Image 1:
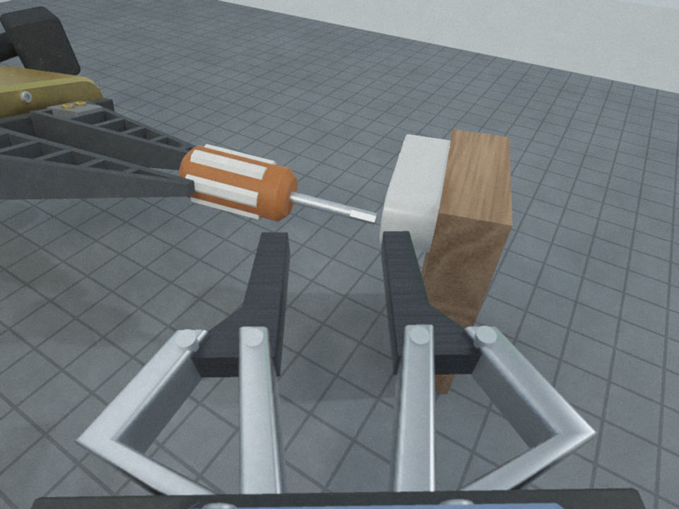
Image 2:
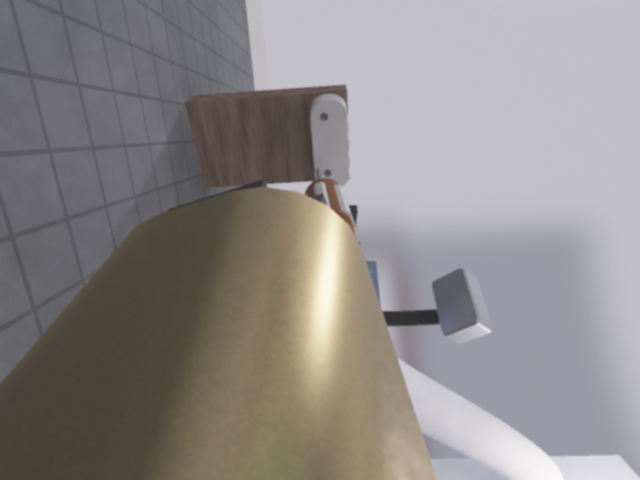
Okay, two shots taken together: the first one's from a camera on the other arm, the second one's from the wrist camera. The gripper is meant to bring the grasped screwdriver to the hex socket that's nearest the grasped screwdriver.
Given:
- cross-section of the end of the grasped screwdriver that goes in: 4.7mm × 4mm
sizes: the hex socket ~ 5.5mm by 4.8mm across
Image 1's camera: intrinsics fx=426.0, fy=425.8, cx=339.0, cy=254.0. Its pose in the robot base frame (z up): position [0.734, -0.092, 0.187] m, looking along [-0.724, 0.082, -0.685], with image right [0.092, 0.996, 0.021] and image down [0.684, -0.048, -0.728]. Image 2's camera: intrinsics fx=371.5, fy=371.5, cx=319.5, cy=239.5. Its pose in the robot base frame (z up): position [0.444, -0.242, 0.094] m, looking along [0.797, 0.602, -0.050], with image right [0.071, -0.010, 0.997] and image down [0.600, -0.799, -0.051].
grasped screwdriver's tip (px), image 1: (376, 219)
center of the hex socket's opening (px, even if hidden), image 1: (385, 215)
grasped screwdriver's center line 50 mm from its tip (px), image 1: (255, 187)
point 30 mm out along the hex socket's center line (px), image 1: (309, 201)
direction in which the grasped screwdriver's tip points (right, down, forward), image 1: [0.96, 0.26, -0.11]
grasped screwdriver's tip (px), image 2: (318, 170)
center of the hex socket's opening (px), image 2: (327, 172)
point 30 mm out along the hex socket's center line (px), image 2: (327, 192)
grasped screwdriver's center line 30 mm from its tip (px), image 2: (322, 190)
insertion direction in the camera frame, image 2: [0.02, -0.54, 0.84]
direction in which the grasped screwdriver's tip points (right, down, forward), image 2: [-0.08, -0.53, 0.84]
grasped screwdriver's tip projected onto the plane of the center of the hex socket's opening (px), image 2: (318, 168)
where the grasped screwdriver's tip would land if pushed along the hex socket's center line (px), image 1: (386, 221)
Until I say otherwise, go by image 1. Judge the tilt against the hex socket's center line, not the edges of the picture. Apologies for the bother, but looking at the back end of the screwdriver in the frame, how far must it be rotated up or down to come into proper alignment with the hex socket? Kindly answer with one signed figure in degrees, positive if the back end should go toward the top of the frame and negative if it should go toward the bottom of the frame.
-4°
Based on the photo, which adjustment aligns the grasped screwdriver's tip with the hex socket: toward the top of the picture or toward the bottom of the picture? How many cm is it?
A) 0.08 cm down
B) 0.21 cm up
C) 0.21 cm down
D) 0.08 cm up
B
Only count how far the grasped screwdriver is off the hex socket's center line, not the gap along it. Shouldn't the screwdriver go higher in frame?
Yes
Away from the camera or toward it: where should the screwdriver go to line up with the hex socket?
Toward it
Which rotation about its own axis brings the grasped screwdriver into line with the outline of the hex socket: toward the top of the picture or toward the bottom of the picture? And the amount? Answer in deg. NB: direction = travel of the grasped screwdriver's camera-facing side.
Can't tell exactly from this view: somewhere between 12 degrees up and 22 degrees down. I'd look again from closer, or from another side.
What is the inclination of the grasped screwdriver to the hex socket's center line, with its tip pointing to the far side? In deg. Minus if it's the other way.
+4
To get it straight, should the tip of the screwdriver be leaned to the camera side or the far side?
Lean it 4° to the camera side.
